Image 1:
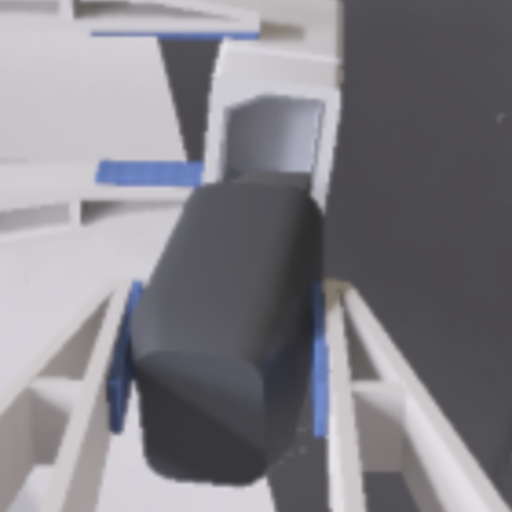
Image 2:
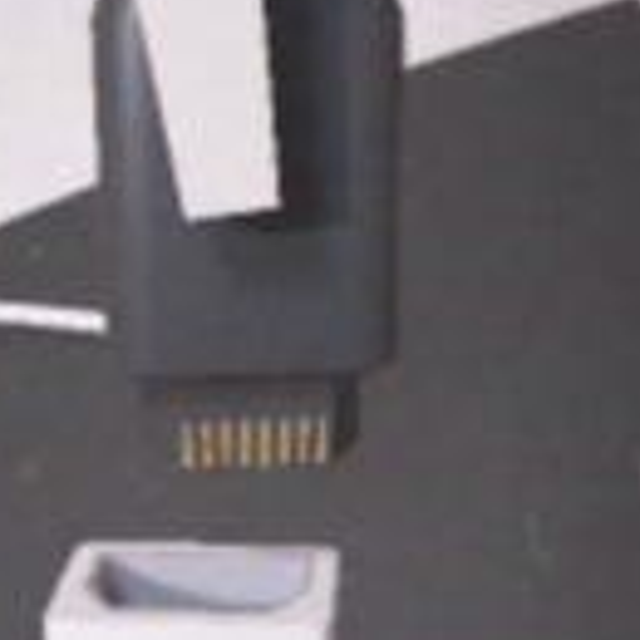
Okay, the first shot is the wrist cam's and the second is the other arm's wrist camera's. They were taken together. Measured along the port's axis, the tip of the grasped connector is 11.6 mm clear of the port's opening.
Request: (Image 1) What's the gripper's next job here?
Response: Tilt the grasped connector's tail end 5.9 deg to the right, pivoting on its tip. Turn it 7.9 deg clockwise, as seen from its tail end. Move the grasped connector 1.0 mm to the left and 4.3 mm nearer to the camera. Then push it straight in.
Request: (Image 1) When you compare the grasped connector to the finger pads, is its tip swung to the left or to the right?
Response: Right
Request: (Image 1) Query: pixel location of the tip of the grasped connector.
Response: (266, 228)
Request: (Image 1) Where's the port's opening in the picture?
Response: (268, 156)
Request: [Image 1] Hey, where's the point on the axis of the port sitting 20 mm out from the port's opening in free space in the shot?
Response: (258, 231)
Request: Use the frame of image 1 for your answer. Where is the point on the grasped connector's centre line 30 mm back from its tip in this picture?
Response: (220, 365)
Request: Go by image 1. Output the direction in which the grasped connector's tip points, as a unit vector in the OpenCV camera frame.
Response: [0.19, -0.53, 0.83]
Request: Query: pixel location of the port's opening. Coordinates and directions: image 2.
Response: (196, 582)
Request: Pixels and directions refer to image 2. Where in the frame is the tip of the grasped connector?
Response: (250, 440)
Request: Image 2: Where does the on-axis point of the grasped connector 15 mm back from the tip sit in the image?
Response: (248, 255)
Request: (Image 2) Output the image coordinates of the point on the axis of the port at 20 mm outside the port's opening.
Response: (191, 338)
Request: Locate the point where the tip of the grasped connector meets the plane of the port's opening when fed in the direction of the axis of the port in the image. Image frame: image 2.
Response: (251, 578)
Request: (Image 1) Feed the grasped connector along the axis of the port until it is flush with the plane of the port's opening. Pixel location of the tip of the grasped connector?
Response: (272, 186)
